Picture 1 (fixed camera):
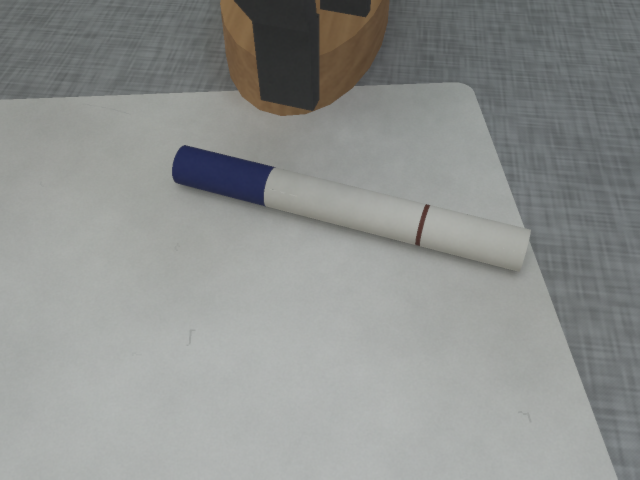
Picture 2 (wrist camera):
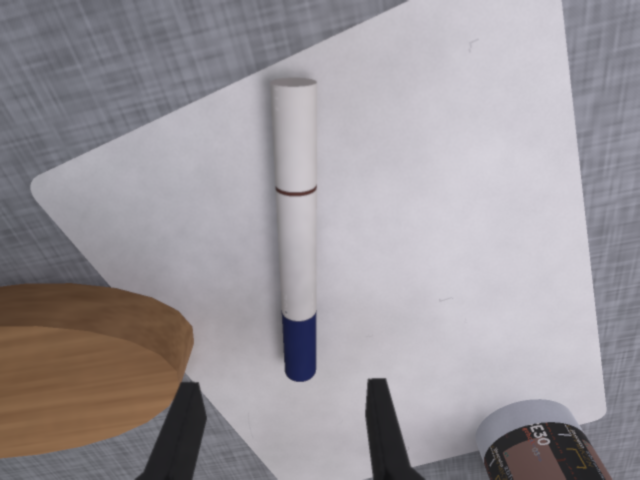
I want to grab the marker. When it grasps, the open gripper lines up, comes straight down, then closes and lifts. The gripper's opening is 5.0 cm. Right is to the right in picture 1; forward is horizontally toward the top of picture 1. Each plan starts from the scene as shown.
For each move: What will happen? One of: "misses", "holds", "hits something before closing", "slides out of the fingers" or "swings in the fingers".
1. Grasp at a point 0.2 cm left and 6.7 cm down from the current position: holds
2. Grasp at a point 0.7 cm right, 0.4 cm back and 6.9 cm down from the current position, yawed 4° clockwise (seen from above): holds
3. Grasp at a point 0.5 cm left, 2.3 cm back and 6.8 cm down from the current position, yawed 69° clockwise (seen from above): hits something before closing
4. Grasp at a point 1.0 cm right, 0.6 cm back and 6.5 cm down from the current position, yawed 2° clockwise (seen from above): holds
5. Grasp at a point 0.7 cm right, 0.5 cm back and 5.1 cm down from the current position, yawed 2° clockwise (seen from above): misses
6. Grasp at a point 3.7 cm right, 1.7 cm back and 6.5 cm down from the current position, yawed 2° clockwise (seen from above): holds
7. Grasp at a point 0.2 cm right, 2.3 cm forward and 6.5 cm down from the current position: hits something before closing
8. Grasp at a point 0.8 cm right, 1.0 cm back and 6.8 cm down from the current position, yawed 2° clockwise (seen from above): holds
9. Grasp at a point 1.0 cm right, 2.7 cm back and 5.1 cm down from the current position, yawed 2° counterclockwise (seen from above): misses
